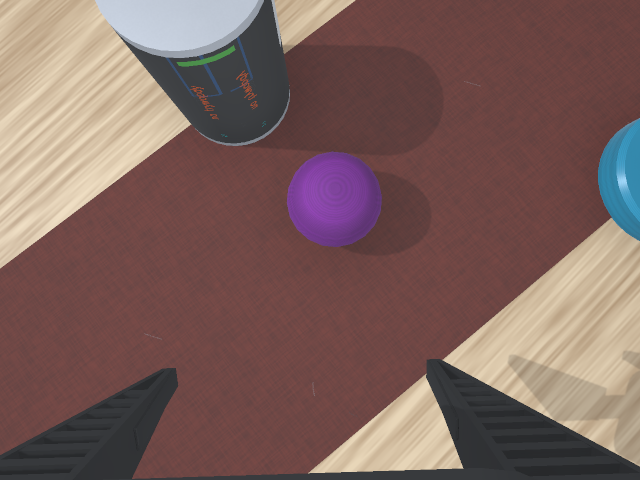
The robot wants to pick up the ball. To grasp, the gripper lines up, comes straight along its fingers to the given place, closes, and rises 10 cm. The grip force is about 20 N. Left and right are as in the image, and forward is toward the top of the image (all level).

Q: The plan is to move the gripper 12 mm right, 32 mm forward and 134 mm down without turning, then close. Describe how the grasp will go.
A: The fingers miss it, and close on air.

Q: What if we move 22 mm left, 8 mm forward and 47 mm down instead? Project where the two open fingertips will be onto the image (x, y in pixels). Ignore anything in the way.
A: (164, 326) and (333, 320)

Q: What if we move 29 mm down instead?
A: (210, 356) and (403, 350)

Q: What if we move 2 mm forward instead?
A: (177, 366) and (425, 358)

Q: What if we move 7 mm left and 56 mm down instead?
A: (213, 345) and (373, 339)
